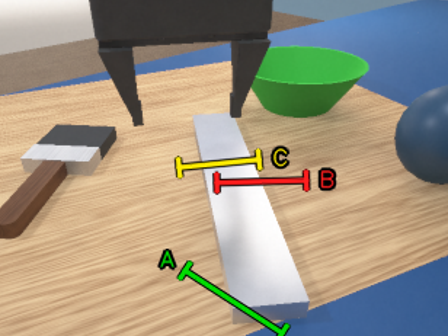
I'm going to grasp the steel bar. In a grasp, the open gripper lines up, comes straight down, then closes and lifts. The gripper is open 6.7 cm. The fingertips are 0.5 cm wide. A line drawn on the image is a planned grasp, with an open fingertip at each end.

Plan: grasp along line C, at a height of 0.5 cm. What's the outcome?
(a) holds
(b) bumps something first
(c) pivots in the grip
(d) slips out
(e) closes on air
c
